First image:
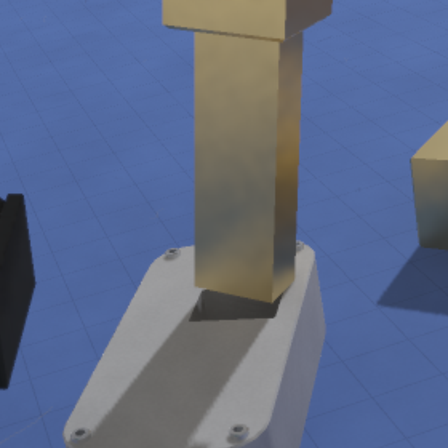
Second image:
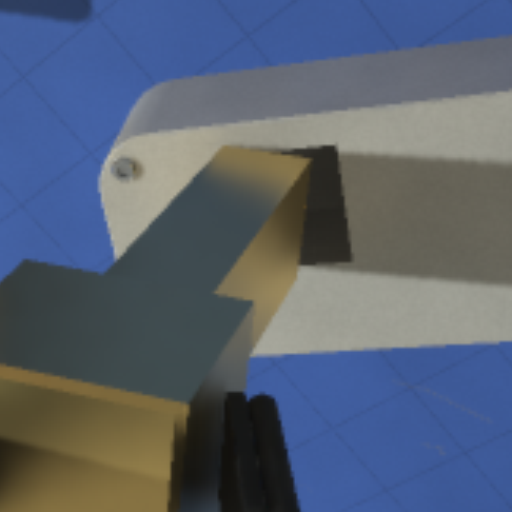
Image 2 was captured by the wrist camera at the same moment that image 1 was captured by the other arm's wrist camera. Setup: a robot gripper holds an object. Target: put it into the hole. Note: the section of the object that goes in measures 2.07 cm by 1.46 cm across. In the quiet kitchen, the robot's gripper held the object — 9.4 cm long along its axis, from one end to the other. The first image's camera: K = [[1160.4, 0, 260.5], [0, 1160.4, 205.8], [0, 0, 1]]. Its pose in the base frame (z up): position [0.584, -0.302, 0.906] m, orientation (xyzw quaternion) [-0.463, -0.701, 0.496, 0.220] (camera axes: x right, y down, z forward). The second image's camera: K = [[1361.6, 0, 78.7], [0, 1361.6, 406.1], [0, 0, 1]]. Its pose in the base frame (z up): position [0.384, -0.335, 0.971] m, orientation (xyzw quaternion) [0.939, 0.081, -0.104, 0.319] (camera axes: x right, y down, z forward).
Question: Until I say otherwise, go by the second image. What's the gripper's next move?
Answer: Tilt the object's back end 7.8° to the right and 6.8° away from the viewer, pivoting on its tip. Turn it 13.3° anticlockwise, as seen from its back end. Move the object 5.8 mm to the right and 1.1 mm toward the viewer. Then push it straight in.
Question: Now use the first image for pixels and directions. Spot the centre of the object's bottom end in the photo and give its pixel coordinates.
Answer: (244, 283)
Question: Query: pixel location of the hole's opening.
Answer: (237, 303)
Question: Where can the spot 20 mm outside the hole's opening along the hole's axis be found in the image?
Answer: (223, 230)
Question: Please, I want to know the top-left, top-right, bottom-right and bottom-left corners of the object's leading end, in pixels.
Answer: (194, 286), (219, 264), (294, 279), (272, 303)
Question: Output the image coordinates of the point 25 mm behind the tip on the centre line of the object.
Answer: (246, 188)
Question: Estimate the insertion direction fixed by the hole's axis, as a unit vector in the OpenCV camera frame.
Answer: [0.15, 0.90, 0.41]
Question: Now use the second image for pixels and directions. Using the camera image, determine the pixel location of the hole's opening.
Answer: (298, 208)
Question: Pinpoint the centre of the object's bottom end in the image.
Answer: (260, 212)
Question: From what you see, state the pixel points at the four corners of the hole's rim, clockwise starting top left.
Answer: (242, 154), (336, 144), (352, 261), (262, 268)
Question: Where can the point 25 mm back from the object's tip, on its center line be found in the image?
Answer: (219, 267)
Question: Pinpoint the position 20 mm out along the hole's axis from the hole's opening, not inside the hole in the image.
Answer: (282, 269)
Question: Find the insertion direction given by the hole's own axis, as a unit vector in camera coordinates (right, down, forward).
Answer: [0.25, -0.58, 0.78]
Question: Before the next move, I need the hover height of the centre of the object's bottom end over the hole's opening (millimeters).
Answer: 2.4
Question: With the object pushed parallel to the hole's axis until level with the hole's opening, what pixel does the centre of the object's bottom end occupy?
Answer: (262, 205)
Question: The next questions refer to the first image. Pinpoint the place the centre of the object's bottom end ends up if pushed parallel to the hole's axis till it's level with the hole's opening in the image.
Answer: (246, 291)
